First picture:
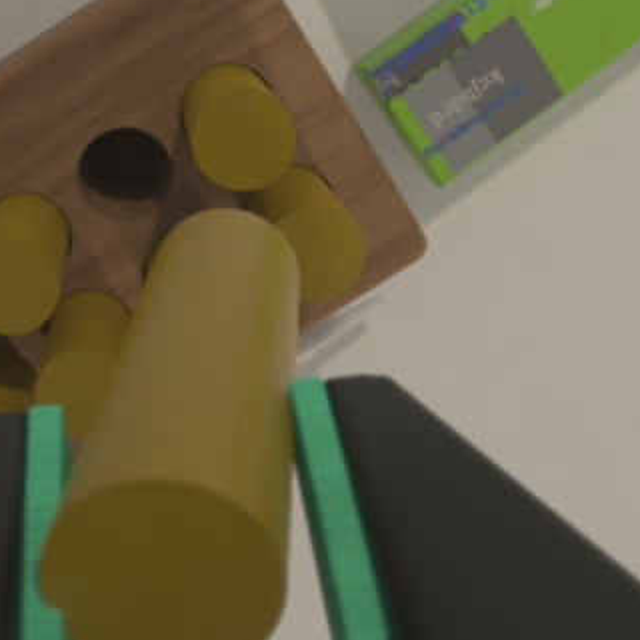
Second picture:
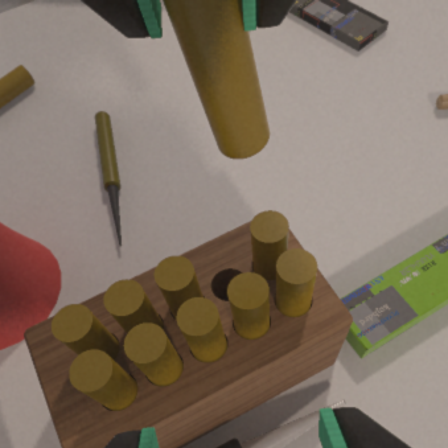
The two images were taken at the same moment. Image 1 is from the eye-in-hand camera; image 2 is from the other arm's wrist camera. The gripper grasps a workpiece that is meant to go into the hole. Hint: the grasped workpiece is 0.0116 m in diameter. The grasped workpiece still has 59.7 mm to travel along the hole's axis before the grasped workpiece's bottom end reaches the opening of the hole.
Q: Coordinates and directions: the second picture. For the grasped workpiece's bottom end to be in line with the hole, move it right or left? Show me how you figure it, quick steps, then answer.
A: Tip at (243, 137), hole at (229, 284)
Gap along the axis ≈ 59.7 mm
Pushed straight in, it lands at (254, 275)
Its miss has a component of 25.6 px right
Scale that way ≈ 2.96 px/mm
Offset = 25.6 / 2.96 = 8.6 mm
=> left
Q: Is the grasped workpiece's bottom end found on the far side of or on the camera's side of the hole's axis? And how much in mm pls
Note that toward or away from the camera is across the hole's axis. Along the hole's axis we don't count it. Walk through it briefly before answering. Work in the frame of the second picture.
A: Tip at (243, 137), hole at (229, 284)
Gap along the axis ≈ 59.7 mm
Pushed straight in, it lands at (254, 275)
Its miss has a component of 6.0 px away from the camera
Scale that way ≈ 2.6 px/mm
Offset = 6.0 / 2.6 = 2.3 mm
=> far side, 2.3 mm
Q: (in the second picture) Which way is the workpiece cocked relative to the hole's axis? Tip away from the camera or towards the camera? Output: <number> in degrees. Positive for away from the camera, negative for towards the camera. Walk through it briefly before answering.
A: If it were straight, the workpiece would be seen about 47° from end-on
It's seen about 45° from end-on
Its back end leans 47 - 45 = 2° towards the camera, so its tip points away from the camera
=> 2
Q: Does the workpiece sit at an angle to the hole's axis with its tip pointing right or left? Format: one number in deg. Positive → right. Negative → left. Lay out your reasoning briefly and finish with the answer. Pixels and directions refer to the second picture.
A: Tip at (243, 137)
20 mm back along its center line: (218, 51)
If it were straight, that would be at (236, 45)
The difference has a component of 18.7 px left
At about 5.87 px/mm, that's 18.7 / 5.87 = 3.2 mm
Its back end leans asin(3.2 / 20) = 9° that way, so its tip points right
=> 9
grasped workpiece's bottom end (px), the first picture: (225, 278)
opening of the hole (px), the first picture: (125, 174)
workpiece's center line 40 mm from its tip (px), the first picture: (166, 563)
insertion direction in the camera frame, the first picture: [-0.05, -0.16, 0.99]
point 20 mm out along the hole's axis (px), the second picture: (223, 252)
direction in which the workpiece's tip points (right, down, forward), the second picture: [0.22, 0.35, 0.91]
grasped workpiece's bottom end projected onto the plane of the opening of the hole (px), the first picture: (187, 144)
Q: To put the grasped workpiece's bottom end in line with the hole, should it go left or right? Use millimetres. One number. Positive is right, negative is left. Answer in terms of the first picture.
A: -8.1
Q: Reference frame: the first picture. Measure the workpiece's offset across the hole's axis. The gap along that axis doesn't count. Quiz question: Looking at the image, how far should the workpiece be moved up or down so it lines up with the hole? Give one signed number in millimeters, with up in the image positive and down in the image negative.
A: -3.9 mm
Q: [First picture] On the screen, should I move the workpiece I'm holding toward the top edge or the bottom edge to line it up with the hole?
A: bottom
